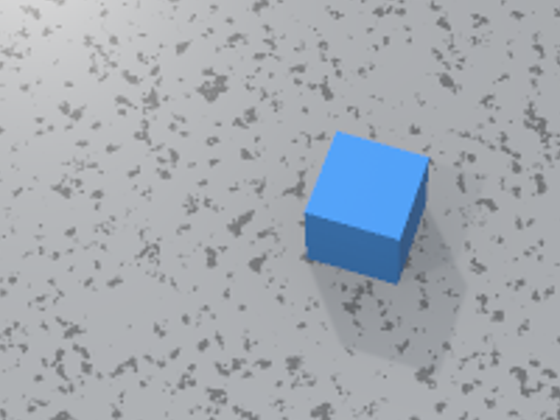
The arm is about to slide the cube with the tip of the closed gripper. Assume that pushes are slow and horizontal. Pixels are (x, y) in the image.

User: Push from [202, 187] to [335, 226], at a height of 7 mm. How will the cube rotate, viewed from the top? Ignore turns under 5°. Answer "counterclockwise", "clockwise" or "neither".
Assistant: counterclockwise

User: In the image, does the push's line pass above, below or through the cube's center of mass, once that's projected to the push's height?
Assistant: Below it

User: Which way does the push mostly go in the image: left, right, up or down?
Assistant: right
